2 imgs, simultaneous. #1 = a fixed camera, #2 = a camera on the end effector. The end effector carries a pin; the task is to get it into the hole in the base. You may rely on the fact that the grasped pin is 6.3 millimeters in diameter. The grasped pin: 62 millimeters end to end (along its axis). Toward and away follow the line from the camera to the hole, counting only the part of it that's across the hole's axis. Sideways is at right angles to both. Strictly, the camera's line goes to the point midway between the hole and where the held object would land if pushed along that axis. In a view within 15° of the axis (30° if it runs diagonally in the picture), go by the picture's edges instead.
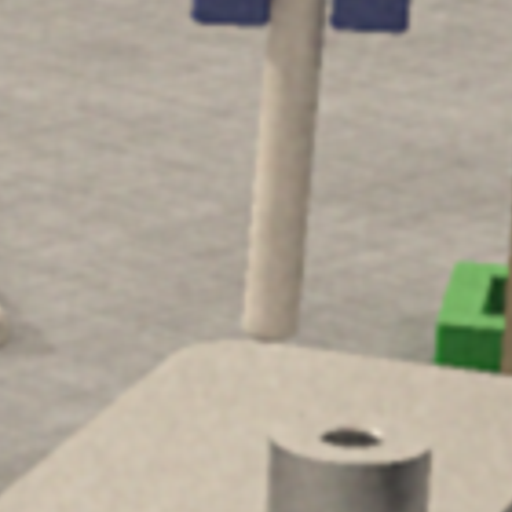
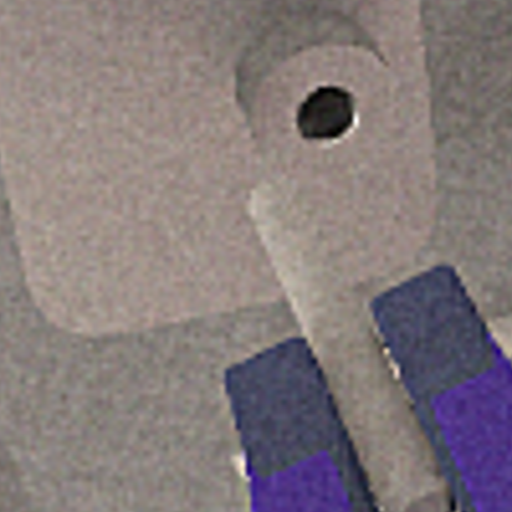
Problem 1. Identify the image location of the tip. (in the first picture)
(269, 339)
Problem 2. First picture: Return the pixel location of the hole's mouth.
(351, 436)
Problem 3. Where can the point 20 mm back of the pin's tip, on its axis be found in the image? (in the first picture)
(284, 166)
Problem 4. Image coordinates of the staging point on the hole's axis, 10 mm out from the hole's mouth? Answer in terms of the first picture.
(355, 353)
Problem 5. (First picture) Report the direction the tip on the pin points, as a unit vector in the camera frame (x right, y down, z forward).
[-0.07, 0.95, 0.32]
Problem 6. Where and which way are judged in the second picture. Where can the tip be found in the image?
(273, 198)
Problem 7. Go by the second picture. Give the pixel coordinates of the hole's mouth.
(327, 115)
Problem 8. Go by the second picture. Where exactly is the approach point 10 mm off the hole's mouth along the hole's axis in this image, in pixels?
(347, 153)
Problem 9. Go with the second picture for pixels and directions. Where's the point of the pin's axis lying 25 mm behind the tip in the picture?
(324, 302)
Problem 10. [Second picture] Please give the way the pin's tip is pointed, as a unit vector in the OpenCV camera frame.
[-0.01, -0.31, 0.95]
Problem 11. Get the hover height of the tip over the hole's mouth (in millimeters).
11
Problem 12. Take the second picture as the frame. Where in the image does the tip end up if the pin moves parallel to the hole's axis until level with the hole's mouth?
(255, 154)
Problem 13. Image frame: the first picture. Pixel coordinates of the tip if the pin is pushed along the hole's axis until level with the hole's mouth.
(265, 432)
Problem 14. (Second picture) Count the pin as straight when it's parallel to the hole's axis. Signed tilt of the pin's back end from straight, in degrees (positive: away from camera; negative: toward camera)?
-3°
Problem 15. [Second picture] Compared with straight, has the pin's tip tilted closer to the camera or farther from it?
Farther from the camera.
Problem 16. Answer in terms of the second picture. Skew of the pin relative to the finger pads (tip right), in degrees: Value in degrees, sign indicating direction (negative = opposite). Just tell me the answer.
-2
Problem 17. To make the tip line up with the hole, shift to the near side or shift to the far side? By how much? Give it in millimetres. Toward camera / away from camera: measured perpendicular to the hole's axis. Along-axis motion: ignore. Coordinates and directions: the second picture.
0 mm
